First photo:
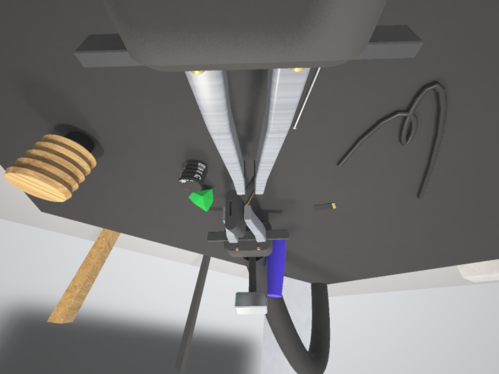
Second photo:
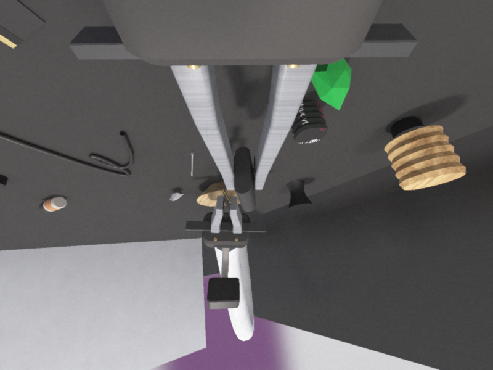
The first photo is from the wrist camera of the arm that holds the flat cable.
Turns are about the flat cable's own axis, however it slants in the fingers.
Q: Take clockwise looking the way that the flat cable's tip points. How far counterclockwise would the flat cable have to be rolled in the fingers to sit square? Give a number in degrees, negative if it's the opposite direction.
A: 28.3
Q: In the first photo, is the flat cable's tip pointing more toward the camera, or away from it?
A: Away
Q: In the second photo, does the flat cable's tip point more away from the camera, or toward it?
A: Toward
